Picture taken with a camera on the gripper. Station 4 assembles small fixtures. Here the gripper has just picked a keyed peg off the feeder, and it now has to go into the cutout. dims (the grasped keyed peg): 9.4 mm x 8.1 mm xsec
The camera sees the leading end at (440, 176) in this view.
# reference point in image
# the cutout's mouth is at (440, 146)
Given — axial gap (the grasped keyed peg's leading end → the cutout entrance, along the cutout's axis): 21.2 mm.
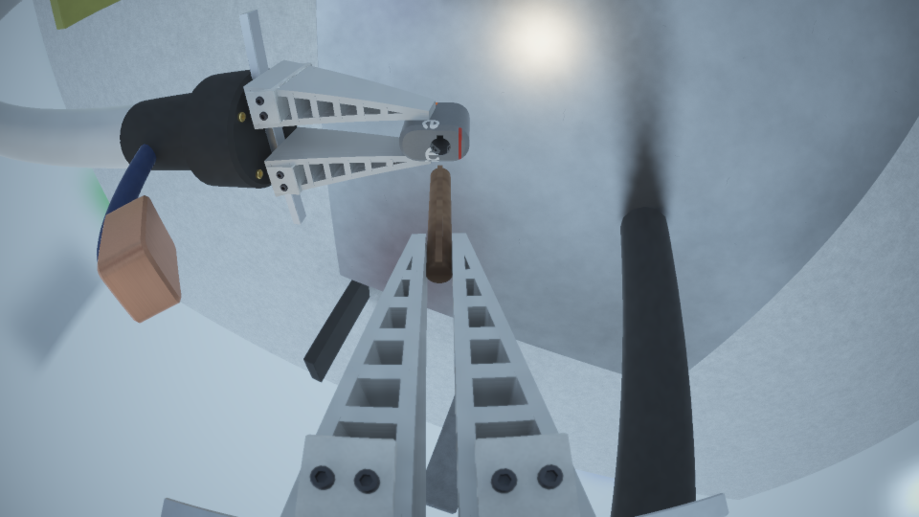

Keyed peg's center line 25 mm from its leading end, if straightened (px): (436, 215)
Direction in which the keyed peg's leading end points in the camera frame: [-0.03, -0.71, 0.70]
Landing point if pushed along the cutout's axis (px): (443, 150)
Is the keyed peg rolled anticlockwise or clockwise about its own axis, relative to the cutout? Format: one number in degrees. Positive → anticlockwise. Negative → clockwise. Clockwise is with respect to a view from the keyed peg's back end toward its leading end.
0
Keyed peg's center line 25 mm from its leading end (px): (439, 215)
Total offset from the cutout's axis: 2.3 mm
